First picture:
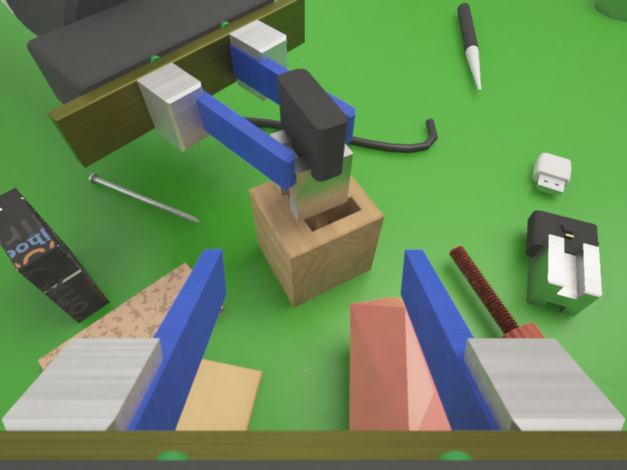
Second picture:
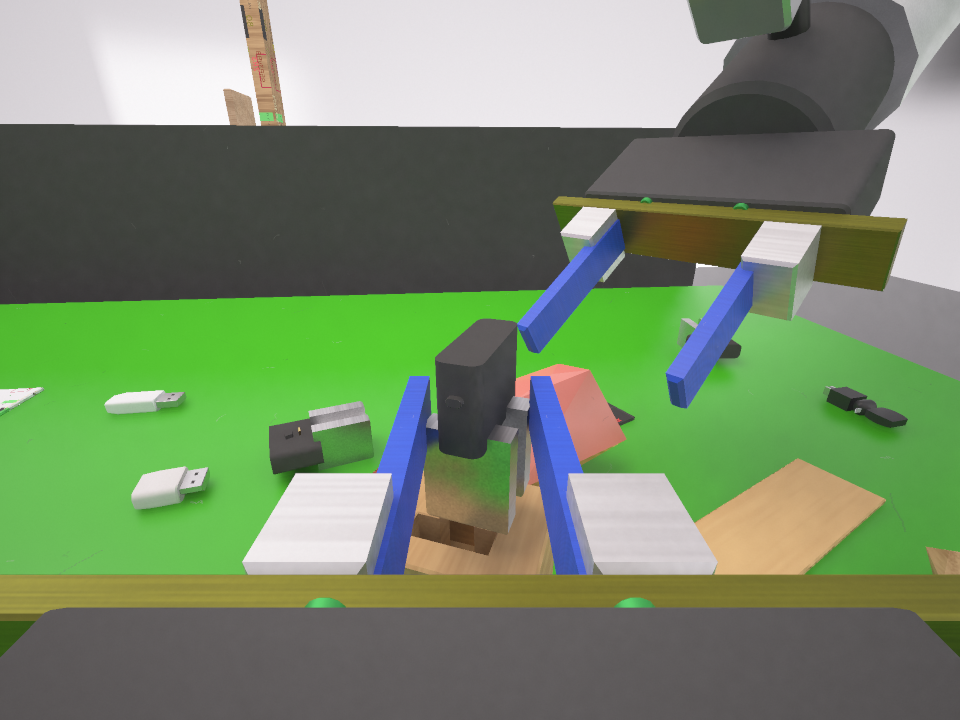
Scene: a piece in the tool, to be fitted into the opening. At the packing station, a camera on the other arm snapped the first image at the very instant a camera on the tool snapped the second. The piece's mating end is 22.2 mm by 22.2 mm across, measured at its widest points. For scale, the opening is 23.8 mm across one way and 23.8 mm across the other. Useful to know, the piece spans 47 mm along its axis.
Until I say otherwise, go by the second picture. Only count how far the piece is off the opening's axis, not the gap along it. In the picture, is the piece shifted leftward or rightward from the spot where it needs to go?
It's shifted rightward.
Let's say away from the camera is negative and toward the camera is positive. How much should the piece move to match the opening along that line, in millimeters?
-2.5 mm
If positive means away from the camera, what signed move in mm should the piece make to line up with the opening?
+2.5 mm
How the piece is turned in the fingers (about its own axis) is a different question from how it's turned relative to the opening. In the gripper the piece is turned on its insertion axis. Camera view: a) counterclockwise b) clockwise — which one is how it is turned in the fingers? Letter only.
b
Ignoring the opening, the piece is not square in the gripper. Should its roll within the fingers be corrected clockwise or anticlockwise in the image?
Anticlockwise
